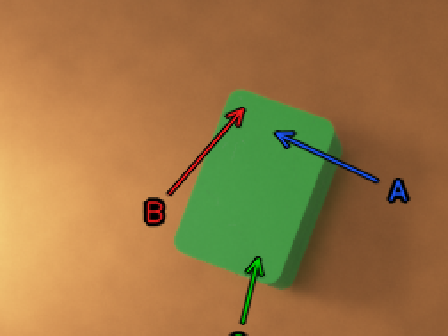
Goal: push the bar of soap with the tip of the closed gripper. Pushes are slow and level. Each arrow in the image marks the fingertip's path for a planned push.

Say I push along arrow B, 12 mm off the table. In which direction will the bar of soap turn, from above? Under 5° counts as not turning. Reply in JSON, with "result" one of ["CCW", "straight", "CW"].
{"result": "CW"}
